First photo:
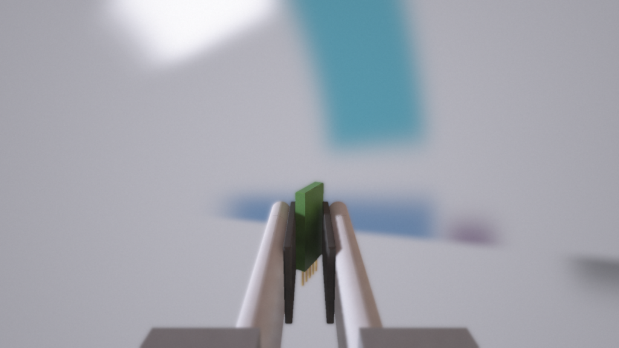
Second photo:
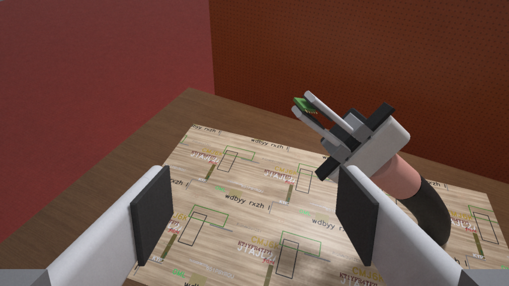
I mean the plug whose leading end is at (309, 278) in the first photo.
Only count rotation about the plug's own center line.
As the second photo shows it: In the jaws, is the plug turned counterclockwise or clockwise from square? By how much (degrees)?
27 degrees counterclockwise
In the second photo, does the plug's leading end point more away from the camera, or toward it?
toward
